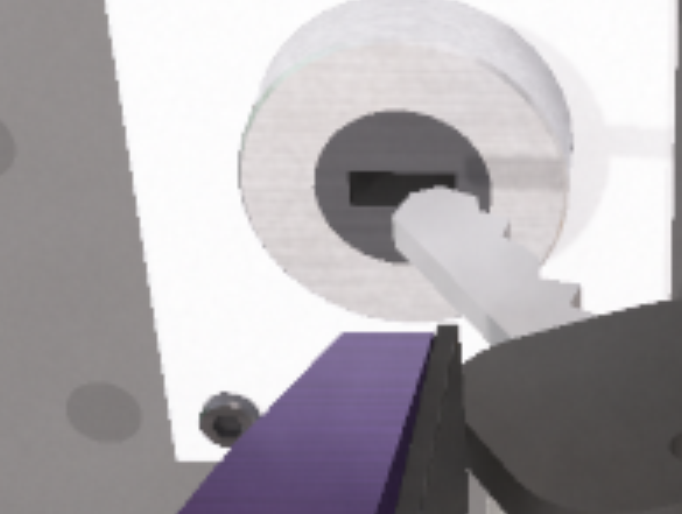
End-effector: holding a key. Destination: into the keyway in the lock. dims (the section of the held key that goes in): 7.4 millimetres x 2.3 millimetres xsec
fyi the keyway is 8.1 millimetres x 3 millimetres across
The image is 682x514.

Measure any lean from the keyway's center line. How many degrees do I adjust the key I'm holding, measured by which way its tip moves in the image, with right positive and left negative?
26°
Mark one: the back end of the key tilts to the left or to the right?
right
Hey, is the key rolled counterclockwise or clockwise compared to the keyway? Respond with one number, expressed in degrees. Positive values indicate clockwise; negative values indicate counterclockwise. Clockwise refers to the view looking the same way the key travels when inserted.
-1
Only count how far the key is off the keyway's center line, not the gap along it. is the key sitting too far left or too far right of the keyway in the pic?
too far right
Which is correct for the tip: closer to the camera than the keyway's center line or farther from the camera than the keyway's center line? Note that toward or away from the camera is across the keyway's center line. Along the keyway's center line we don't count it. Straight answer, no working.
Closer
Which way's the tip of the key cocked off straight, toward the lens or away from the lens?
Away
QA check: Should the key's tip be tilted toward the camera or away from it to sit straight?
The tip should be tilted 14° toward the camera.
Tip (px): [427, 204]
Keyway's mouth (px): [403, 189]
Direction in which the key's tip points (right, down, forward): [-0.47, -0.41, 0.78]
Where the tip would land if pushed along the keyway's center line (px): [436, 154]
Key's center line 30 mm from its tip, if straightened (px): [375, 464]
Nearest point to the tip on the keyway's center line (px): [391, 240]
